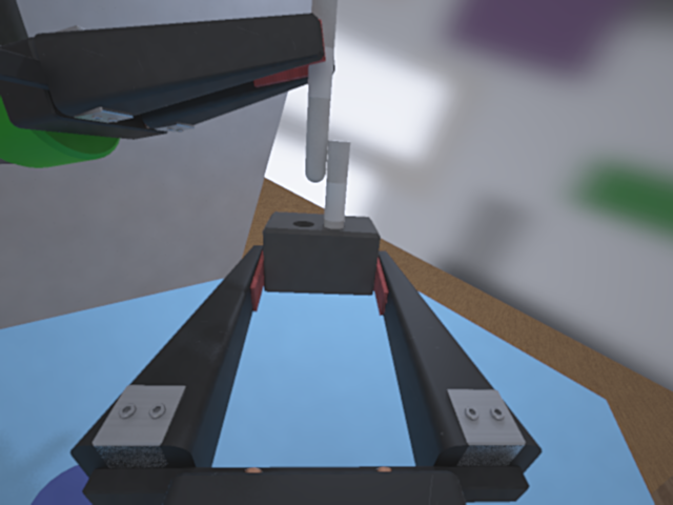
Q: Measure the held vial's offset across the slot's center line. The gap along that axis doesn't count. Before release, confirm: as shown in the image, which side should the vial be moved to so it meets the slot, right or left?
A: Left
